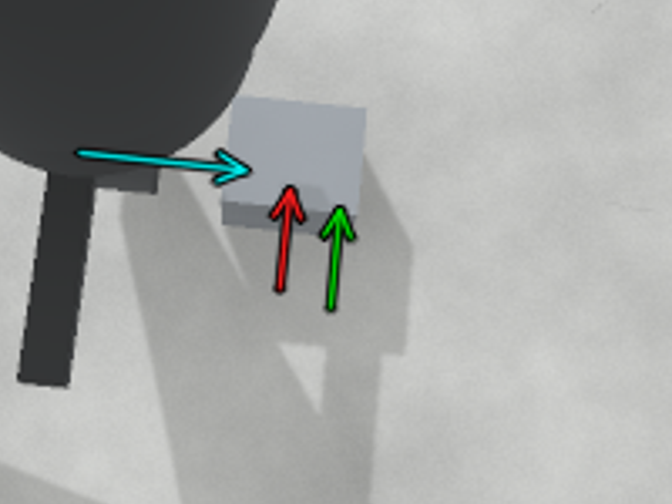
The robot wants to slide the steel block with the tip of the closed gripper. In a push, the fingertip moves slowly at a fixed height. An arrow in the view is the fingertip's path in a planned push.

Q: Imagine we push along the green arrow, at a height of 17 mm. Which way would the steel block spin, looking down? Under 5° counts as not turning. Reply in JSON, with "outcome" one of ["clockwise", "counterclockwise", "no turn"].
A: {"outcome": "counterclockwise"}

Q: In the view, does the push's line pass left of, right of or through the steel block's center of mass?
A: Right of it

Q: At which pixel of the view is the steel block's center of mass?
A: (292, 168)

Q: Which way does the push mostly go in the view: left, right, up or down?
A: up

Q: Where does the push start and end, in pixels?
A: From (330, 308) to (340, 209)
